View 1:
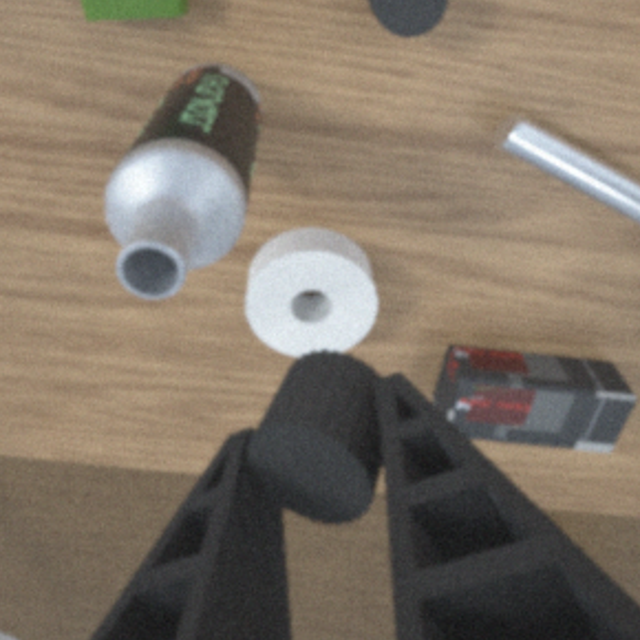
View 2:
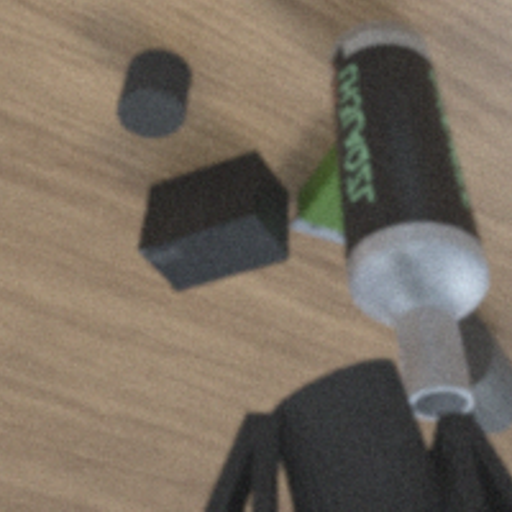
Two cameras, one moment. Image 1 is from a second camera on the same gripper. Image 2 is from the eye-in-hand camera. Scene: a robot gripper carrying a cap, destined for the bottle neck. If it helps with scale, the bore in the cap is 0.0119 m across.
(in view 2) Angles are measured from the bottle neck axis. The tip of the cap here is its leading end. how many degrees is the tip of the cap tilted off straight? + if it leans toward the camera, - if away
+13°

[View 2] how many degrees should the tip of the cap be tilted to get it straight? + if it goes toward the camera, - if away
-13°

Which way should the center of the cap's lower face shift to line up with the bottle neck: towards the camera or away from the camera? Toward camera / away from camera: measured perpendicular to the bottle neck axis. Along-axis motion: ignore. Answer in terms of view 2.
away

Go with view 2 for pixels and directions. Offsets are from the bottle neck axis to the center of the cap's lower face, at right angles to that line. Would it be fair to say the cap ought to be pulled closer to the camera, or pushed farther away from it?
pushed

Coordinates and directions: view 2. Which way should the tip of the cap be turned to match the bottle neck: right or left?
Right

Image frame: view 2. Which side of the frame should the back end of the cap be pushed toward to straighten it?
Left
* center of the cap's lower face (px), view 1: [339, 396]
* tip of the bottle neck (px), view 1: [150, 271]
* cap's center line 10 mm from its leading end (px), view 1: [319, 447]
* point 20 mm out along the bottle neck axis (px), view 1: [115, 362]
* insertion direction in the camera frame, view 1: [0.01, -0.42, 0.91]
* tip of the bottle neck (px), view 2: [440, 404]
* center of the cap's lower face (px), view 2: [333, 390]
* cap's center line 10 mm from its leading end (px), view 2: [364, 485]
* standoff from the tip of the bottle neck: 10.2 mm
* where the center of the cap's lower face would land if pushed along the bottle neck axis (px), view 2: [328, 310]
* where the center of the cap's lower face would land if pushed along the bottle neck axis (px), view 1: [335, 350]

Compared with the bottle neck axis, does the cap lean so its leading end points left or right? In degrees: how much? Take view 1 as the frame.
right, 20 degrees

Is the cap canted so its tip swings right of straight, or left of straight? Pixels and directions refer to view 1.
Right
